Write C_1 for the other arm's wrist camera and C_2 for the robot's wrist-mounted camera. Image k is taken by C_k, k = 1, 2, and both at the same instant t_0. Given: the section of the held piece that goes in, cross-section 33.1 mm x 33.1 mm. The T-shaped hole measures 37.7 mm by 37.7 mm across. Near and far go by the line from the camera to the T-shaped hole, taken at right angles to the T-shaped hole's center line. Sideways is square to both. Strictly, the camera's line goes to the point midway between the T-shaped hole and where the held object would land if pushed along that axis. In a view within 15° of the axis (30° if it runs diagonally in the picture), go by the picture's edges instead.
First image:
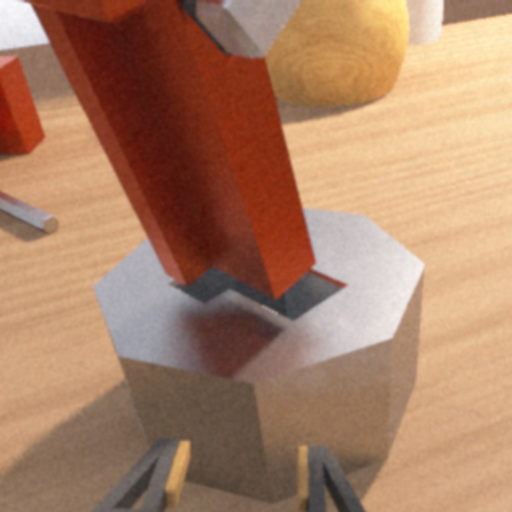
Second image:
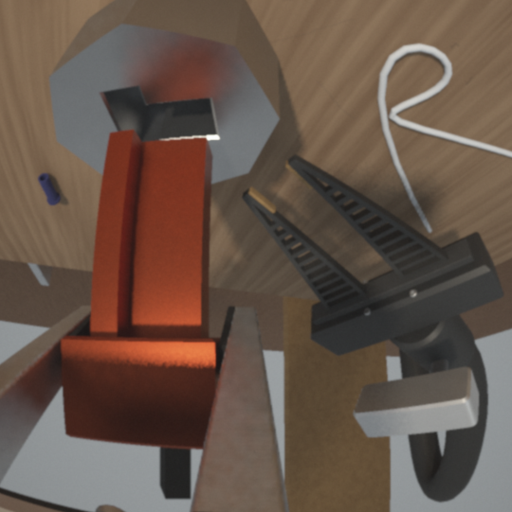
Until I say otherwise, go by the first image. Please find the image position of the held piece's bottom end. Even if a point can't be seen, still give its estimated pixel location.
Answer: x=251, y=259
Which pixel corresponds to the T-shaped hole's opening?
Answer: x=269, y=277
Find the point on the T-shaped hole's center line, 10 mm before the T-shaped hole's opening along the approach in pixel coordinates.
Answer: x=265, y=244
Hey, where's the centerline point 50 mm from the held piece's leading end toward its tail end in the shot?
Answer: x=182, y=62
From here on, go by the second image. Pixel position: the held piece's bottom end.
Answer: x=166, y=149
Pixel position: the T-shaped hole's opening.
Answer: x=164, y=123
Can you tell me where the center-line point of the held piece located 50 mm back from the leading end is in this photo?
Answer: x=157, y=281
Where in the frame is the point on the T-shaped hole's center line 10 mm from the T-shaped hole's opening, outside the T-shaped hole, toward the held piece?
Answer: x=159, y=142
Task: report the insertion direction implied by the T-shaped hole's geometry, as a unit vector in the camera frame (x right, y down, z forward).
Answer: [0.00, -0.94, 0.34]
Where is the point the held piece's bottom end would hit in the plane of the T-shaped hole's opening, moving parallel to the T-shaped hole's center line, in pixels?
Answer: x=170, y=133
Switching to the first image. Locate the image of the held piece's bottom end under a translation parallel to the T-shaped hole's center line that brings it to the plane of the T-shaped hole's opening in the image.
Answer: x=255, y=287
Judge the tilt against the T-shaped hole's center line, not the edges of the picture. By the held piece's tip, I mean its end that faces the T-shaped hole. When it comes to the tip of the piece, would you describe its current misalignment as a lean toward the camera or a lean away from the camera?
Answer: Away
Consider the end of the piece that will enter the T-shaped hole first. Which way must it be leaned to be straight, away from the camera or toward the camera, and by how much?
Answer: Toward the camera, 8.6°
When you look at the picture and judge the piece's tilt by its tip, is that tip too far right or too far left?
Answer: The tip is too far right.
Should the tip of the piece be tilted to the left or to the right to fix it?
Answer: The tip should be tilted to the left.
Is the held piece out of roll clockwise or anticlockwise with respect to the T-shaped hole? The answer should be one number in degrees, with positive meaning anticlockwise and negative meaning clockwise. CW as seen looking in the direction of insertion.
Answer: -1.0
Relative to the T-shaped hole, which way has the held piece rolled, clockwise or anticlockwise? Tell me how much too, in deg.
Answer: clockwise, 1.0°
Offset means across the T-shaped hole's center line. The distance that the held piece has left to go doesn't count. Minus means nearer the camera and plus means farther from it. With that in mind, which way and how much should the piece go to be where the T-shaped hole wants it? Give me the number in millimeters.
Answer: +4.5 mm
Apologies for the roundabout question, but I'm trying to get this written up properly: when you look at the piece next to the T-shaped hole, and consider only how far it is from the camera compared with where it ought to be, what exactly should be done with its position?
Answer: Move it farther from the camera
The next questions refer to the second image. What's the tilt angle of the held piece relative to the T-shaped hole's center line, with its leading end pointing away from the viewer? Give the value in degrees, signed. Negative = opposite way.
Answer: -11.4
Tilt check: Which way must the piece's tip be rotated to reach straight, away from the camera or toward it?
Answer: The tip must be rotated 11.4° away from the camera.
